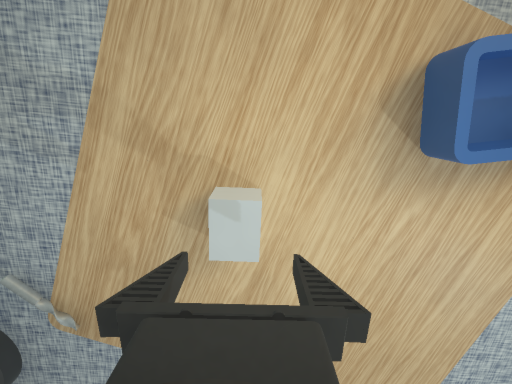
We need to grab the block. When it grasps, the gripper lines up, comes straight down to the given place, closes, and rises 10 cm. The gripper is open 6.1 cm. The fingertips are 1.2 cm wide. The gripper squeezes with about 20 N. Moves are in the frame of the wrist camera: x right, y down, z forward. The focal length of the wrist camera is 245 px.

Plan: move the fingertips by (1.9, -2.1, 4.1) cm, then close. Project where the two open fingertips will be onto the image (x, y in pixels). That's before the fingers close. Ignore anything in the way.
(227, 217) and (309, 219)

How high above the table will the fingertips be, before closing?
1.2 cm

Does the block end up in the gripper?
No.

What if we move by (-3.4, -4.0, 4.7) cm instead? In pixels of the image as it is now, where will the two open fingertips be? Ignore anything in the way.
(160, 192) and (239, 194)

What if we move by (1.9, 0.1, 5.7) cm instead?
(231, 241) and (306, 243)

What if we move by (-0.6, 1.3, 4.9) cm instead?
(198, 259) and (276, 261)

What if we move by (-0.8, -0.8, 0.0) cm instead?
(174, 246) and (279, 248)

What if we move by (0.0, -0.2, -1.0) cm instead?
(183, 262) and (295, 265)

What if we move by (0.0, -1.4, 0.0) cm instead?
(188, 236) and (292, 238)

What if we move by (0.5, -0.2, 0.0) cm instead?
(197, 257) and (302, 260)

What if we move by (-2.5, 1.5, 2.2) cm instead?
(159, 273) and (250, 275)
